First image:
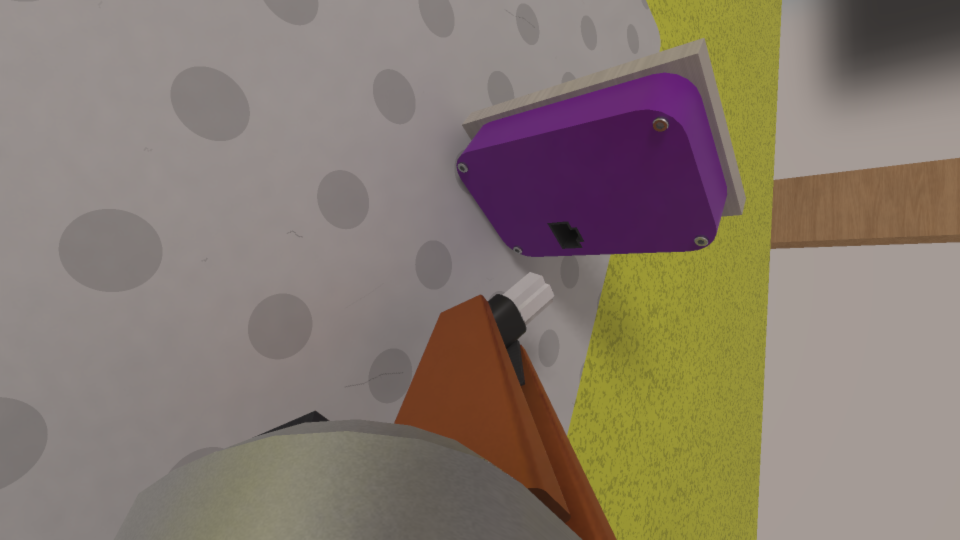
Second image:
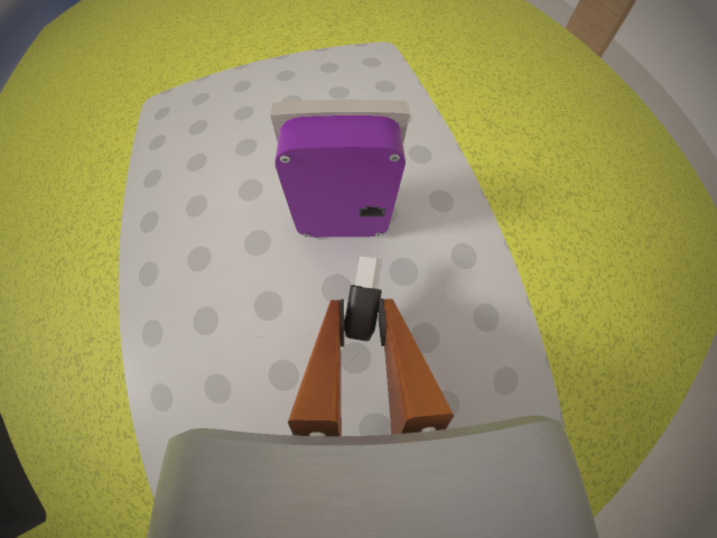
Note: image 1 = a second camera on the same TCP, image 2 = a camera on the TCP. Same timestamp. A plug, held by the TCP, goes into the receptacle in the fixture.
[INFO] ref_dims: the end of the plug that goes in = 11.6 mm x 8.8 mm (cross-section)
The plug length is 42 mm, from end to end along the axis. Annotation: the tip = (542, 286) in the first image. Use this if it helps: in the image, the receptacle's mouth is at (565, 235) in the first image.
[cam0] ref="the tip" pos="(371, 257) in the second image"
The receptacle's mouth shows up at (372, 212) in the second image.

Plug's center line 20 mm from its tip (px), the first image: (501, 321)
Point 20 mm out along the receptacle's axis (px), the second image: (373, 246)
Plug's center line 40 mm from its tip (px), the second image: (358, 335)
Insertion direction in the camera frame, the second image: [-0.02, -0.95, 0.32]
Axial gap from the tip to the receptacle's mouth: 27.5 mm
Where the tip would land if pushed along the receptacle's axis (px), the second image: (369, 210)
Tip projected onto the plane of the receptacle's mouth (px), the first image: (569, 231)
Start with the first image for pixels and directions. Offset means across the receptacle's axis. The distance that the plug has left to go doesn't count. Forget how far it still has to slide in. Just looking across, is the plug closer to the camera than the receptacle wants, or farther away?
closer
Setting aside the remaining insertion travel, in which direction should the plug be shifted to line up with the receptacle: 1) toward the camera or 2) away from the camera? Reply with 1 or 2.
2
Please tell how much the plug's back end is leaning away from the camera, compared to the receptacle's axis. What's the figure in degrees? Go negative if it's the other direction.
5
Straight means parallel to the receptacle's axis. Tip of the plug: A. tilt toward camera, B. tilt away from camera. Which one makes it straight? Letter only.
B
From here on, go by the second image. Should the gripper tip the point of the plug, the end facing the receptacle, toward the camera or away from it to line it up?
Away from it
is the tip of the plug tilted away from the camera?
no
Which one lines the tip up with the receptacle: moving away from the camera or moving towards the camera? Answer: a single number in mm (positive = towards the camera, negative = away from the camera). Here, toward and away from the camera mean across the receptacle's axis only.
-2.8
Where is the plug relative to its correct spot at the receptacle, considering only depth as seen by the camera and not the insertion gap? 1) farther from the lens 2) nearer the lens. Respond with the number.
2
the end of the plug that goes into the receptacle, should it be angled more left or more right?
left
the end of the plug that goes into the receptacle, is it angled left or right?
right
